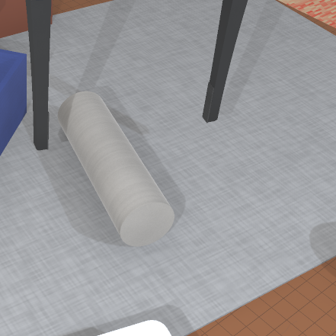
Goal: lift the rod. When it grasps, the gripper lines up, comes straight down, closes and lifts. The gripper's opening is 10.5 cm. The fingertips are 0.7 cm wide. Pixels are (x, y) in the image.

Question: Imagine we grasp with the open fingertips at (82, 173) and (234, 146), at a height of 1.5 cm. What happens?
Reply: It's held firmly, and lifts cleanly.
